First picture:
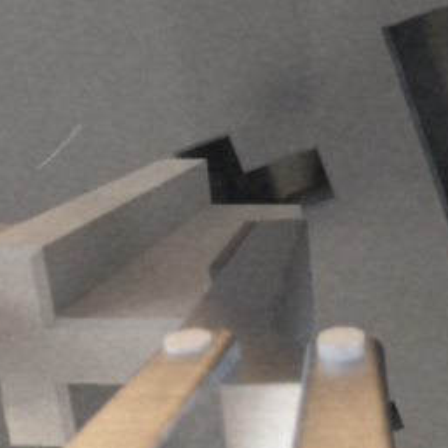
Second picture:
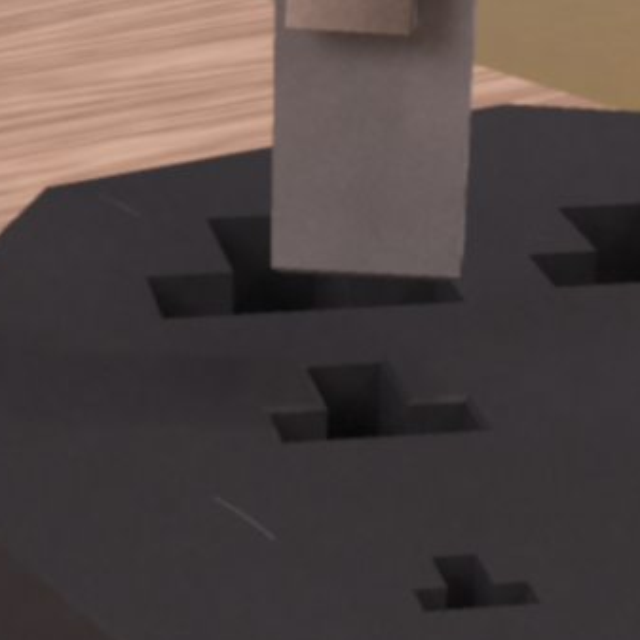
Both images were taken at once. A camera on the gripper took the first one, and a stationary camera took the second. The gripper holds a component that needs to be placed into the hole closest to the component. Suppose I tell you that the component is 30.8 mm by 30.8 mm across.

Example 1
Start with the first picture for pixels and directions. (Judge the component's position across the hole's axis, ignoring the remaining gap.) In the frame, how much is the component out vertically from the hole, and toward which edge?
0.9 mm, toward the bottom edge

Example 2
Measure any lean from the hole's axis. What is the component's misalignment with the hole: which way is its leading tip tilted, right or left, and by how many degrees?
Right, 2.4 degrees

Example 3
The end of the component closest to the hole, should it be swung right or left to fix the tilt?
It should be swung left.

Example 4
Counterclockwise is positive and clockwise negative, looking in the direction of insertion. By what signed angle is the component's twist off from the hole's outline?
-18.0°

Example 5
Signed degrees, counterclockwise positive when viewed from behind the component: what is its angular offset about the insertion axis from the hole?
-18.0

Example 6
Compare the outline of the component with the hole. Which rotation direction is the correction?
Counterclockwise
